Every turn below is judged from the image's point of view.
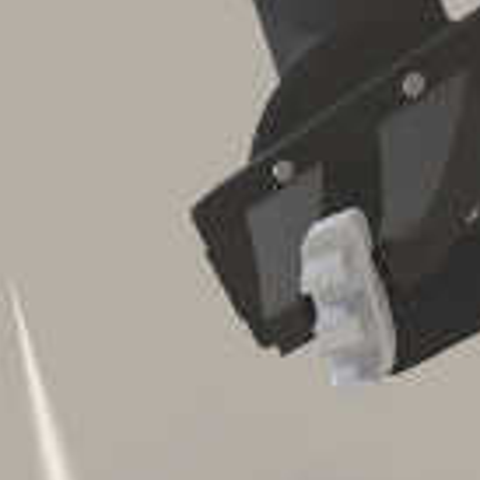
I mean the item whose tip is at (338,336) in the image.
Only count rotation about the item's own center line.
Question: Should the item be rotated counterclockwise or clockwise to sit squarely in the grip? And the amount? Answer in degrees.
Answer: Counterclockwise, 10.4 degrees

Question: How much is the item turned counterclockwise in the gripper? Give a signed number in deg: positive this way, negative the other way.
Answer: -10.4
